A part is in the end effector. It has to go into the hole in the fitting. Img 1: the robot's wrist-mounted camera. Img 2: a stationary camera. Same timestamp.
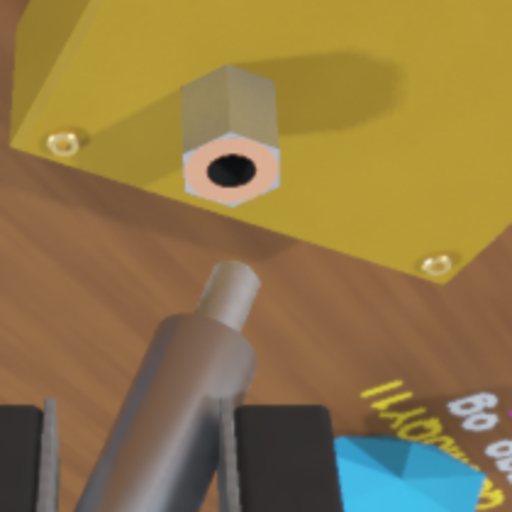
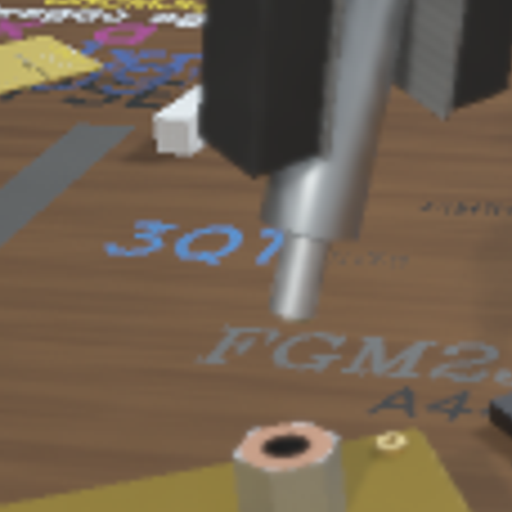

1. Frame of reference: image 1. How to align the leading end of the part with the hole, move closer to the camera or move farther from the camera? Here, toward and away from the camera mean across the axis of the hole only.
Farther

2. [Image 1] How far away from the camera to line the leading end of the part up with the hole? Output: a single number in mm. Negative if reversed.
+3

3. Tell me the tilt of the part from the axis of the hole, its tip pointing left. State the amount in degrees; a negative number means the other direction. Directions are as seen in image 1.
-20.6

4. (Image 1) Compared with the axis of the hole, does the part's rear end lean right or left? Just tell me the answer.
Left
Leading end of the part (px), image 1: (238, 272)
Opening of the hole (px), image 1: (231, 171)
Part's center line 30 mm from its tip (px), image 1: (144, 494)
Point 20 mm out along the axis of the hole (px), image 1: (237, 305)
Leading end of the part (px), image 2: (290, 319)
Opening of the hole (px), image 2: (286, 446)
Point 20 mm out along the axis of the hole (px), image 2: (271, 295)
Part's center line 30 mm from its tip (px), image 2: (341, 65)
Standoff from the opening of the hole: 18 mm
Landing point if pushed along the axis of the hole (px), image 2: (303, 455)
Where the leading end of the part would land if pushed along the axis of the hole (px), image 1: (232, 151)

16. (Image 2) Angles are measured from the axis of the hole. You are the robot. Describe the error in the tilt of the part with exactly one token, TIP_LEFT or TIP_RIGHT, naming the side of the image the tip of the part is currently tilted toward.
TIP_LEFT

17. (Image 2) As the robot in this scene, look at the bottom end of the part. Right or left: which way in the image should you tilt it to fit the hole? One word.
right

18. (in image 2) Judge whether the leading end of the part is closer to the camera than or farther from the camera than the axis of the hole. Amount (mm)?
Closer, 3 mm
